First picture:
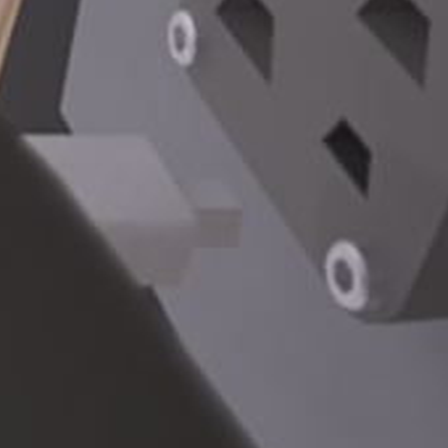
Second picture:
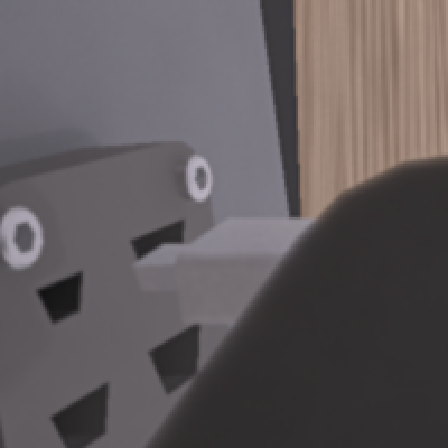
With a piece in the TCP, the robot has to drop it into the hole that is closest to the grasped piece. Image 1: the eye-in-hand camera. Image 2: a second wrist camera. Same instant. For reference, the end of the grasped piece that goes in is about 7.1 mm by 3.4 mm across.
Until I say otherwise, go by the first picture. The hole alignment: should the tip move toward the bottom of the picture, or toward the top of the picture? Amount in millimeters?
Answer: Up, 4.1 mm
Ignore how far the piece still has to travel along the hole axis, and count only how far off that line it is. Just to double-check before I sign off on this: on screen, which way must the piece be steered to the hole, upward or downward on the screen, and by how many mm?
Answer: Upward, 4.1 mm
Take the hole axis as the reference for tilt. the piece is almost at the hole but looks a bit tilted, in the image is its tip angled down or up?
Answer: its tip is angled down.
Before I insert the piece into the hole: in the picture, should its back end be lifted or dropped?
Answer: Dropped
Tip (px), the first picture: (227,208)
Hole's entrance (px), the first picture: (350,152)
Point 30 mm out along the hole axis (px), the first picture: (22,179)
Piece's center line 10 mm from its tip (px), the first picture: (118,208)
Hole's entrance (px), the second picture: (63,298)
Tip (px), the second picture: (149,269)
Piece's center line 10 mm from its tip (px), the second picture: (243,268)
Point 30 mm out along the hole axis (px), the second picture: (332,280)
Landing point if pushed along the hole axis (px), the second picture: (43,276)
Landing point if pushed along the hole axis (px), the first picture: (354,197)
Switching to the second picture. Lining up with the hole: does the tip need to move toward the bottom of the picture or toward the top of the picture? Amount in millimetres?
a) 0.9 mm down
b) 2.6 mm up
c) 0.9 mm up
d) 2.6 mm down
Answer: d
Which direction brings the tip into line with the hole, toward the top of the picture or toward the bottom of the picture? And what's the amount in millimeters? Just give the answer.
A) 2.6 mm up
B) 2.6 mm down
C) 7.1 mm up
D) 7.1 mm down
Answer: B
